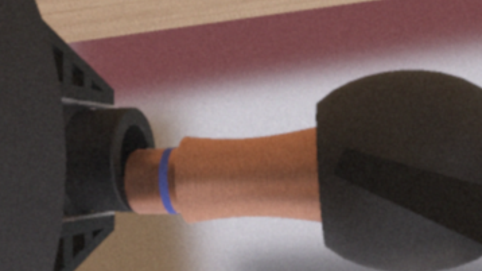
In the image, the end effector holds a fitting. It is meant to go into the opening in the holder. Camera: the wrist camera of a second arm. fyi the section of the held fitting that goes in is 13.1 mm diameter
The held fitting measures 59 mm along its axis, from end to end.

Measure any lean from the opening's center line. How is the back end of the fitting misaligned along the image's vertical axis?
Tilted up

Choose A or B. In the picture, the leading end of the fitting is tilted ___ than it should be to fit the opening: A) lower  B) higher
A

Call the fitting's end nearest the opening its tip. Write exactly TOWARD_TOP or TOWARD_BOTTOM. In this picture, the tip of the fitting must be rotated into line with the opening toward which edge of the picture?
TOWARD_TOP

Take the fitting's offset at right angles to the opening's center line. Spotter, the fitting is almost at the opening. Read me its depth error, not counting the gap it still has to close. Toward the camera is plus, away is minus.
+2.8 mm

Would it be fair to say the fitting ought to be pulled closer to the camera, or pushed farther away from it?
pushed

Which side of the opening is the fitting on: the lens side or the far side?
the lens side

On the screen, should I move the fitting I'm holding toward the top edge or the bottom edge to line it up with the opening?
top

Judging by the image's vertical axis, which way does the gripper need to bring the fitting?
Up

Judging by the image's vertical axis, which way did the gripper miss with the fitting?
Down
